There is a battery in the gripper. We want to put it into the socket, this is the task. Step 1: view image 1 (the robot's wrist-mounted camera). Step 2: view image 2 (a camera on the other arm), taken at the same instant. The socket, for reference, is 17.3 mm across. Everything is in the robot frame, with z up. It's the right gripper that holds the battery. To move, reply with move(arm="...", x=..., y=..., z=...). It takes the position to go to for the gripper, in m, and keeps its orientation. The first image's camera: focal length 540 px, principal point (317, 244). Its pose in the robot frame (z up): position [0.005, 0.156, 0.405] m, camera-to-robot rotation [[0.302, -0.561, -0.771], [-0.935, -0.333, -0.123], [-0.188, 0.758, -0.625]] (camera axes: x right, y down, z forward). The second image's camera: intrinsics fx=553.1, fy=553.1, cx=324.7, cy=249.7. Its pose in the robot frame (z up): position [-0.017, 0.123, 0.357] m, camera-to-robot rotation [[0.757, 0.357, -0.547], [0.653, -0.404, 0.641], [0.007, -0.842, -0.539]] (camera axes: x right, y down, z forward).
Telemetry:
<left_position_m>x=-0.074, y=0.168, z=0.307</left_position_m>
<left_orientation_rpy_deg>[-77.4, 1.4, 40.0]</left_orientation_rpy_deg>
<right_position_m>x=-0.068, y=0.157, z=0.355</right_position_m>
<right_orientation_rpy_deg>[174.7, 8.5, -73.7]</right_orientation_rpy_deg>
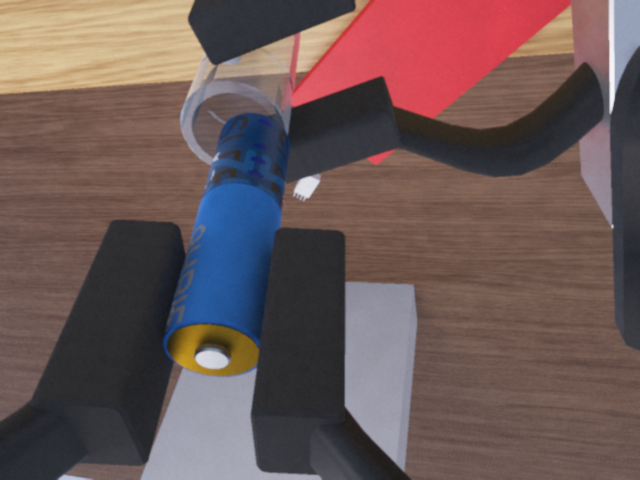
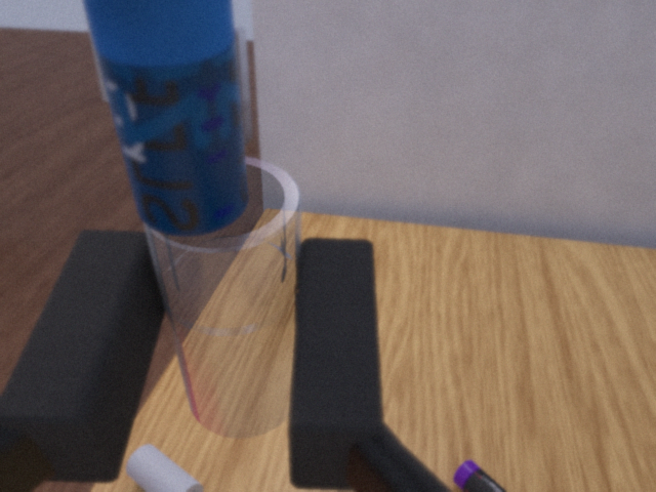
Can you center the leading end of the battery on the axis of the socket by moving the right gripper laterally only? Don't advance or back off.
move(arm="right", x=-0.068, y=0.162, z=0.356)

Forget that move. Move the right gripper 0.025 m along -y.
move(arm="right", x=-0.068, y=0.132, z=0.355)
